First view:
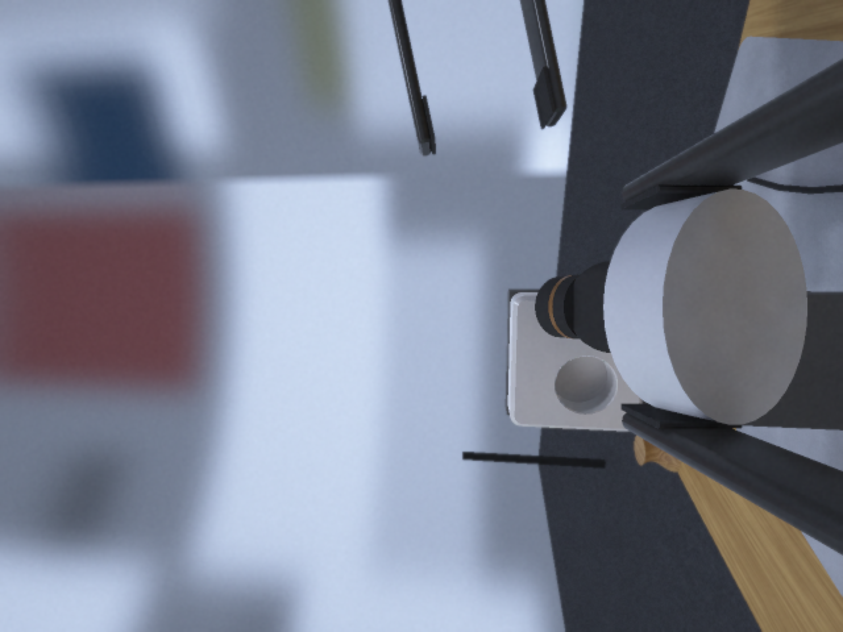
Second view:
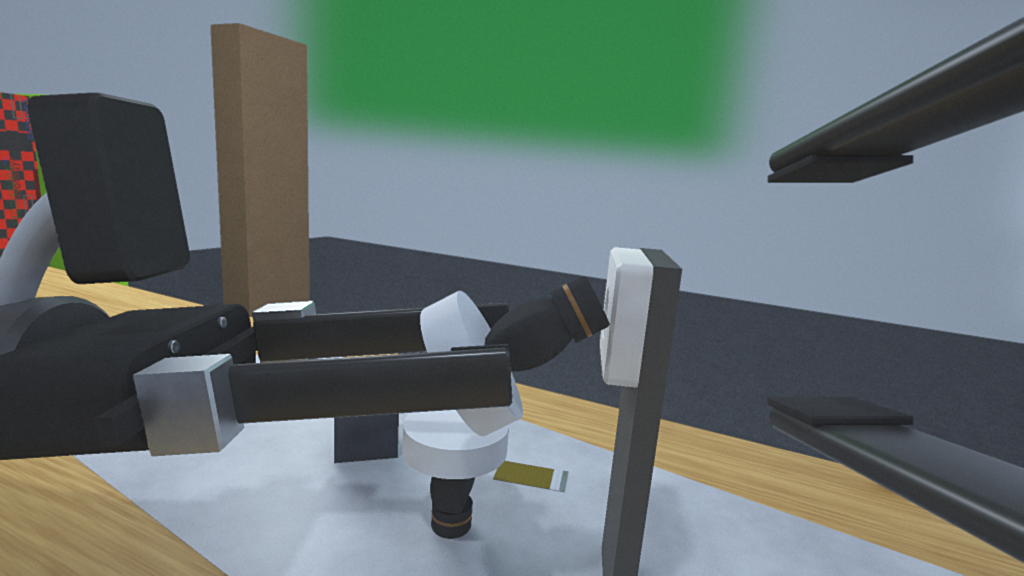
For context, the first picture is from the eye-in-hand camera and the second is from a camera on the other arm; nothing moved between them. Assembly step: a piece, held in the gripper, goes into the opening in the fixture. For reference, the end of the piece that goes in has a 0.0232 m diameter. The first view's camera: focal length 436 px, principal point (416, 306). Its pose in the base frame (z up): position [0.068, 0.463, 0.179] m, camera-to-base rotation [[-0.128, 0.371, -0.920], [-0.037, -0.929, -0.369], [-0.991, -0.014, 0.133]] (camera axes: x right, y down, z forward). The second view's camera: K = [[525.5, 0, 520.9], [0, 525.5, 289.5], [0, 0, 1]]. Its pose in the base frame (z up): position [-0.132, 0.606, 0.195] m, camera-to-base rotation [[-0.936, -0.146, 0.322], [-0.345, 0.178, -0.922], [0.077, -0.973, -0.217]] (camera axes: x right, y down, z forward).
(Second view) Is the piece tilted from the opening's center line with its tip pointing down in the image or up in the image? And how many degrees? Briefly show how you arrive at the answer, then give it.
Tip at (597, 300)
30 mm back along its center line: (531, 333)
If it were straight, that would be at (524, 292)
The difference has a component of 39.3 px down in the image
At about 2.43 px/mm, that's 39.3 / 2.43 = 16.2 mm
Its tail end leans asin(16.2 / 30) = 33° that way, so its tip points up in the image
Answer: up, 33°

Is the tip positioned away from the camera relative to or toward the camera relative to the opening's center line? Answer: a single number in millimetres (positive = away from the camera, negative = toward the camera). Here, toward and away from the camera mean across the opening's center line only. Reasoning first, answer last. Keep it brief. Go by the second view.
The second view: tip at (597, 300), opening at (605, 313)
The first view: tip at (558, 306), opening at (585, 385)
Let g be the gap along the axis, d the offset away from the second view's camera, and s the offset downward in the second view
s ≈ -5.2 mm
In the second view it looks 3.8 mm out along the axis: 1.0 g + 0.07 d = 3.8
In the first view it looks -29.1 mm out along the axis: 0.38 g + 0.84 d + 0.39 s = -29.1
Solving: g = 6.3 mm, d = -35.1 mm
Answer: -35.1
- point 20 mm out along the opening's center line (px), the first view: (599, 403)
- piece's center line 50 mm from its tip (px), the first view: (684, 306)
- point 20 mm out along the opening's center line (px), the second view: (563, 308)
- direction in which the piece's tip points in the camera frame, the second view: [0.89, -0.45, -0.07]
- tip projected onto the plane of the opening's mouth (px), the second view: (612, 301)
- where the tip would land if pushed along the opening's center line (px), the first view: (555, 304)

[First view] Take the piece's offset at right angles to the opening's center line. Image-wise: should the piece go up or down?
Down

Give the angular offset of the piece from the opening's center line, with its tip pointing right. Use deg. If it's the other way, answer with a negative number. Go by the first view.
-31

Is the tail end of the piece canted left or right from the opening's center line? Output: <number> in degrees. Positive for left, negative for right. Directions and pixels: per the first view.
-31
